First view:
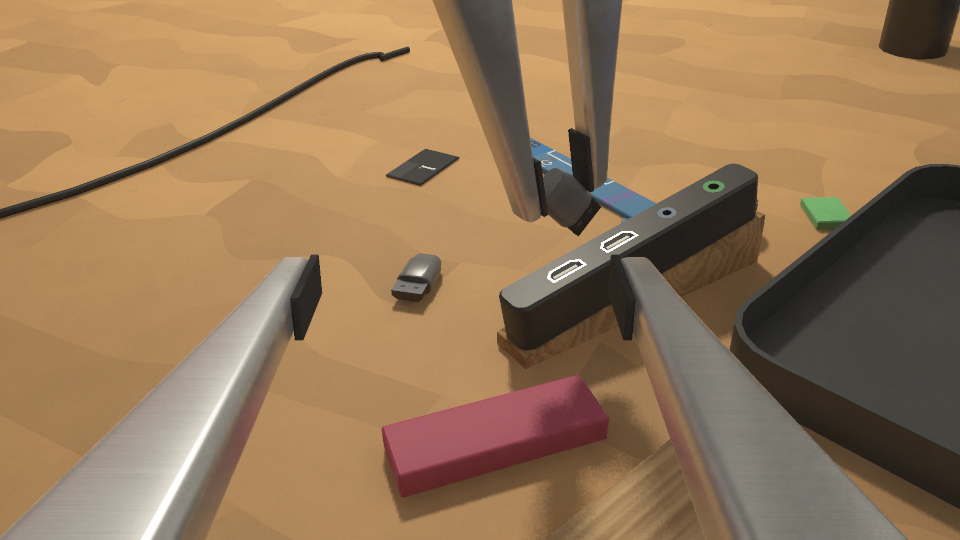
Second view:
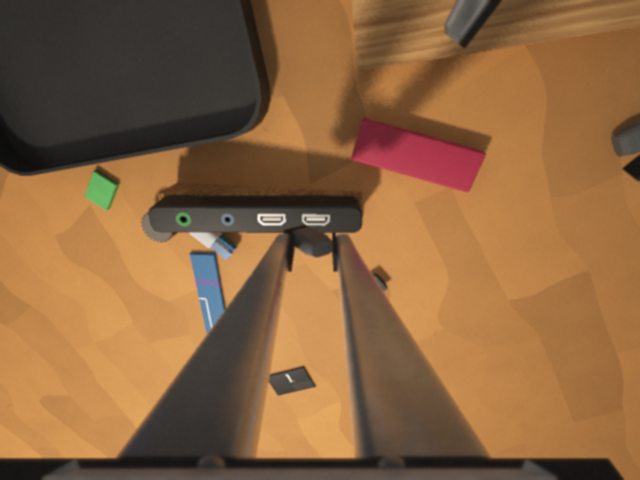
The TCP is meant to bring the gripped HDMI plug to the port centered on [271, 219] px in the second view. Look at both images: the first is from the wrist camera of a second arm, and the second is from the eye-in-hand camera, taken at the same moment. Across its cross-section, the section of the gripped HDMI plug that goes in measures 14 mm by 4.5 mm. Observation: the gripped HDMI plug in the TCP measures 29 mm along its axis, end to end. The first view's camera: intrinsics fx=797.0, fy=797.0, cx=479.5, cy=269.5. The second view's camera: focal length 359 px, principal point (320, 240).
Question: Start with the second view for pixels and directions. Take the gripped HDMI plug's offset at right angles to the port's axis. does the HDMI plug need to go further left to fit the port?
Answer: yes
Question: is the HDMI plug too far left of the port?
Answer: no
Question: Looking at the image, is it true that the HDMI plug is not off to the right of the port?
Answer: No
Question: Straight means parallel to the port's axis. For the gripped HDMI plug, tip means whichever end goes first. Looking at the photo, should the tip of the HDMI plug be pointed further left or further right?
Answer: It should be pointed further right.
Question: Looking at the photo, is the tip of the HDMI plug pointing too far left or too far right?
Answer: It's pointing too far left.
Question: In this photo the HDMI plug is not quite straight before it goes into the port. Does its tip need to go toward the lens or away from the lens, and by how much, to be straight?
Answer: Toward the lens, 11.0°
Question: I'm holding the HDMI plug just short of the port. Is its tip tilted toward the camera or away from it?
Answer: Away from the camera.
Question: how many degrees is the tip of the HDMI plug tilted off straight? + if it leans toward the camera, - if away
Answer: -11.0°
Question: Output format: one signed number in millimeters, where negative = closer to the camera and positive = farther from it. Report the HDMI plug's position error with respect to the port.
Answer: -4.7
